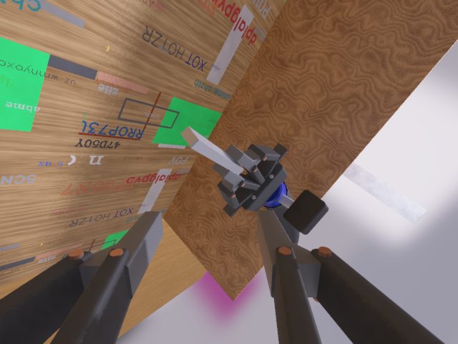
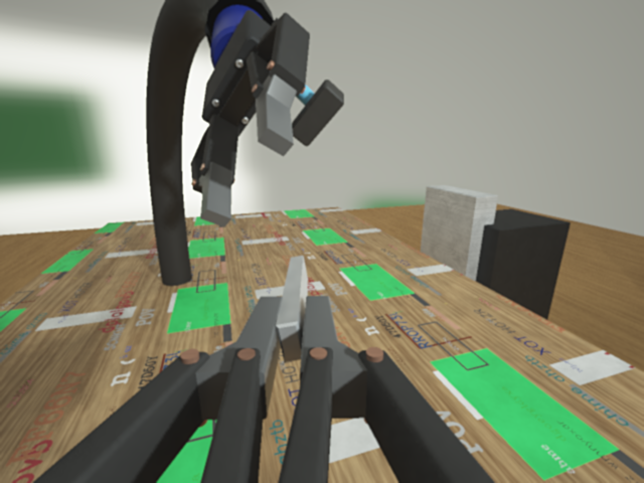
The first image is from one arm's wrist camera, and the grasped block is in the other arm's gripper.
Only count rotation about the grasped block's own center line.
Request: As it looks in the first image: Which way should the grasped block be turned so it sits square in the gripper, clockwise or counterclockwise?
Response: Counterclockwise

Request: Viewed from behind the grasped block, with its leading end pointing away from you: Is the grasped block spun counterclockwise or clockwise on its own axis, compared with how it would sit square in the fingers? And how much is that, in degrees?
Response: Counterclockwise, 9°
